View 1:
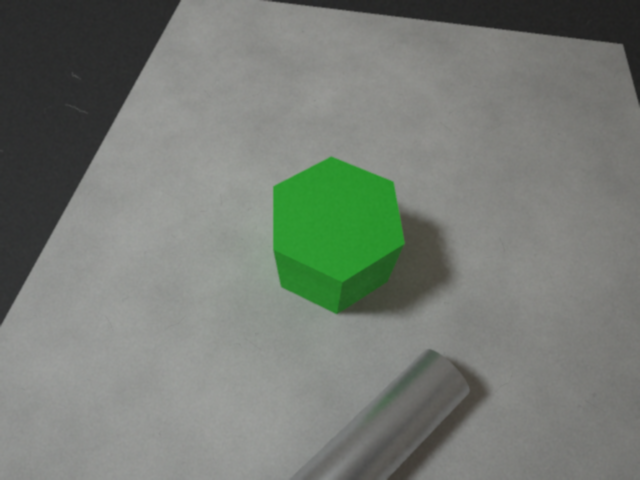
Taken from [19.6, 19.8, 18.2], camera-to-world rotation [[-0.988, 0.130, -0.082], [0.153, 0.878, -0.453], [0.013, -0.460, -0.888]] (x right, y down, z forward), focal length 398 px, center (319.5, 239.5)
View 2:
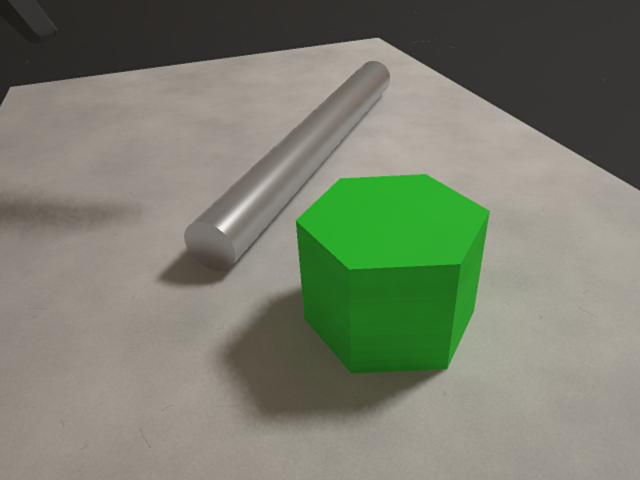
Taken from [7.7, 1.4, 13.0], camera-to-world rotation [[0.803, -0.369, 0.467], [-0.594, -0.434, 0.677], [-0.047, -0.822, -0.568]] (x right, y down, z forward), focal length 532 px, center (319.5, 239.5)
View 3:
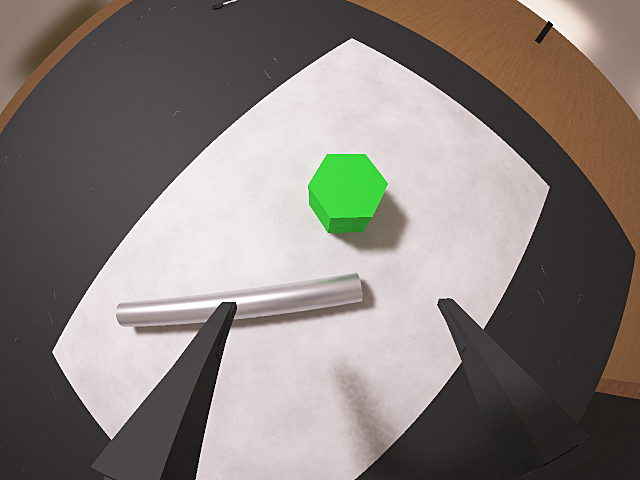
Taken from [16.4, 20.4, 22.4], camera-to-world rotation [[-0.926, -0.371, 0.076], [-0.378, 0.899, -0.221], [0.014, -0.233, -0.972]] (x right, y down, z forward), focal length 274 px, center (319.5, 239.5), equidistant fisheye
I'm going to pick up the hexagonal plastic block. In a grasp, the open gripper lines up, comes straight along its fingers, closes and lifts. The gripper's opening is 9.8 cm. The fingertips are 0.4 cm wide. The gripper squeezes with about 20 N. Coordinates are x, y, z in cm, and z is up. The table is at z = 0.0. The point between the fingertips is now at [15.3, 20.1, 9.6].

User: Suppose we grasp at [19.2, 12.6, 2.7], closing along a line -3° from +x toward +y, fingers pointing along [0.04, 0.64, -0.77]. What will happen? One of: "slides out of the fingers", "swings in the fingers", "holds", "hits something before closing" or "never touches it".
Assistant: holds
